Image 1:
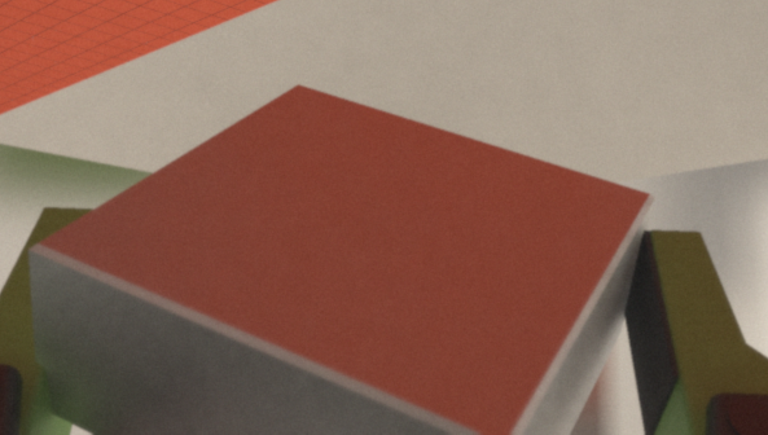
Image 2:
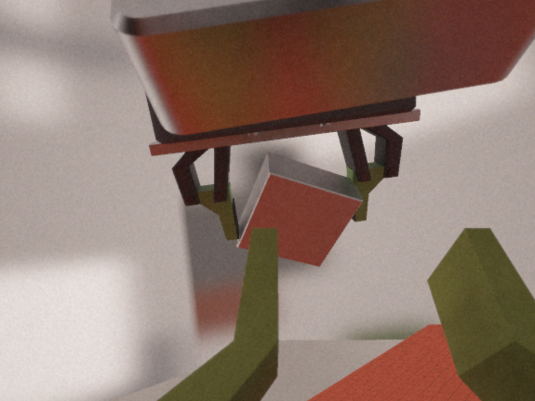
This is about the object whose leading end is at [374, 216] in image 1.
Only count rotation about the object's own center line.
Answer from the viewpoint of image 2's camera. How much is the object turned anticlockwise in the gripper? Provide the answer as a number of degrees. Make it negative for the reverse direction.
-26.0

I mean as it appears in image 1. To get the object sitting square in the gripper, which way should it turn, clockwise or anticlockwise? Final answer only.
anticlockwise

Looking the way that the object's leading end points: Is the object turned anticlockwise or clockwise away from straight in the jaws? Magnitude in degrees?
26.0° anticlockwise
